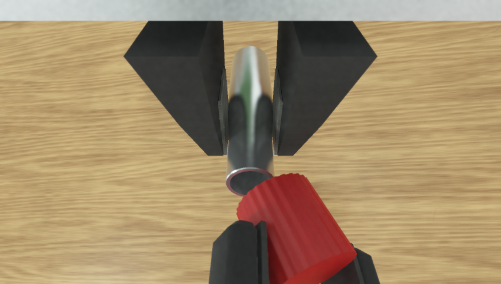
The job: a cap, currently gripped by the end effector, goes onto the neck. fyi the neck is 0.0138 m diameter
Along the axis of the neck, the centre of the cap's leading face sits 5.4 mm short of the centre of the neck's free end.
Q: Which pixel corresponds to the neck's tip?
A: (250, 183)
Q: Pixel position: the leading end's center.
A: (273, 199)
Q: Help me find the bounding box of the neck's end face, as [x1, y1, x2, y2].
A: [225, 168, 275, 197]
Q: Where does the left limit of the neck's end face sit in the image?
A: (225, 184)
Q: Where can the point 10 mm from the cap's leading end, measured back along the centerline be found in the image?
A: (291, 234)
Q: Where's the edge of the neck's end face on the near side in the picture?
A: (248, 168)
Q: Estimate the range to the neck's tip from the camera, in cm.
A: 7.1 cm
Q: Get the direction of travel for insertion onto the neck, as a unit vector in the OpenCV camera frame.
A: [0.00, -0.71, 0.71]
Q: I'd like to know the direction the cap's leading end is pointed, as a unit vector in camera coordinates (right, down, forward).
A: [-0.36, -0.67, 0.65]
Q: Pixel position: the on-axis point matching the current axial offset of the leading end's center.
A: (250, 200)
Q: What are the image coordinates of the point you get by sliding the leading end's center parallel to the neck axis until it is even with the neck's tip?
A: (272, 182)
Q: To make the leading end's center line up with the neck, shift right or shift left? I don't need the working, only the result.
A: Left
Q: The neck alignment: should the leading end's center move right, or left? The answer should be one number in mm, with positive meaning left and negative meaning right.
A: +6.1
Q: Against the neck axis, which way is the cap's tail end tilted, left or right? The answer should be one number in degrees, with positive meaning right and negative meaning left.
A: +21
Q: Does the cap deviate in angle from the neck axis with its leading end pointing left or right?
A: Left
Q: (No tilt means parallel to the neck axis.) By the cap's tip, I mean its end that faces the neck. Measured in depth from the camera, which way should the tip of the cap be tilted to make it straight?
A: Away from the camera
